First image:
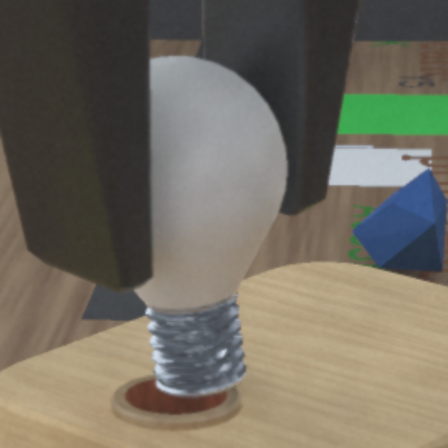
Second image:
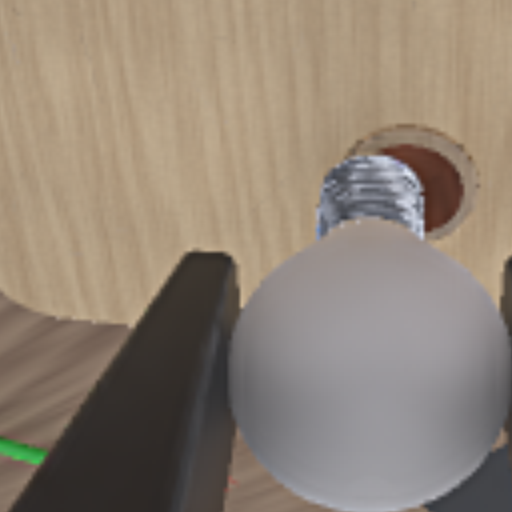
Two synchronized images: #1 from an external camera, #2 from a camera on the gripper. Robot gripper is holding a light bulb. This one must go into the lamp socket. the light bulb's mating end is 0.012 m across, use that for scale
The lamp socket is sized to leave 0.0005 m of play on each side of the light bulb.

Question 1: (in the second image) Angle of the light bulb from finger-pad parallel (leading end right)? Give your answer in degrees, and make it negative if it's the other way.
0

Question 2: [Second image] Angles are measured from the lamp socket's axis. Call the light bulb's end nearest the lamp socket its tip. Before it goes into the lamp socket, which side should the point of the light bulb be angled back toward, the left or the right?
It should be angled back toward the right.

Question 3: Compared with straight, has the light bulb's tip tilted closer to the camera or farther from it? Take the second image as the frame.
Closer to the camera.

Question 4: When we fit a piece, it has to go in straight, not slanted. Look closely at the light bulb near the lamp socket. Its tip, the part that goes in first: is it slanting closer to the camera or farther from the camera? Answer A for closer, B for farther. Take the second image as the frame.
A

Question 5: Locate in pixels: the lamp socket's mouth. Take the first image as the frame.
(176, 395)

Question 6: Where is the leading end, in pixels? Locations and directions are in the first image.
(201, 380)

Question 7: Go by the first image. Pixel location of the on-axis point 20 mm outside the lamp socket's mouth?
(174, 242)

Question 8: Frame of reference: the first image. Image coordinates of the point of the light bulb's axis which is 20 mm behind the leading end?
(182, 230)

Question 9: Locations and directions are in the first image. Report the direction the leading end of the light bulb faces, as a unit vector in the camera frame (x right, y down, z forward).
[0.14, 0.90, 0.42]

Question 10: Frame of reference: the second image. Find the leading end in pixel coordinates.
(370, 191)

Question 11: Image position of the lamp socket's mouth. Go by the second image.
(408, 191)

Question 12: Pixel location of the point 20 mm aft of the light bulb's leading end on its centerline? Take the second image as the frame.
(370, 315)

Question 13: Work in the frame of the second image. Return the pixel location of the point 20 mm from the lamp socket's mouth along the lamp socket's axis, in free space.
(398, 303)

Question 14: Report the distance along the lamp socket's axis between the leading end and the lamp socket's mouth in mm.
1 mm

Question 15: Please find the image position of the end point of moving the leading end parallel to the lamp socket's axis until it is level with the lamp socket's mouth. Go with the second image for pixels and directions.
(371, 187)

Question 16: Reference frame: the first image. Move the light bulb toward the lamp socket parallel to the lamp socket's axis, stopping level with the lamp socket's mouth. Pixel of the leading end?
(201, 386)
